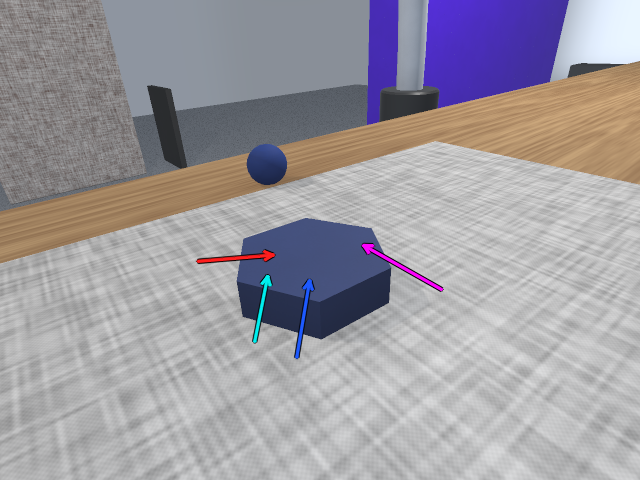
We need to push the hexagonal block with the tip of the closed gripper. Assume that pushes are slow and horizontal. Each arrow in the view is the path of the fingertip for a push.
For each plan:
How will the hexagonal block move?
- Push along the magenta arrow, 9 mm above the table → It slides, and turns counterclockwise by about 20° (seen from above).
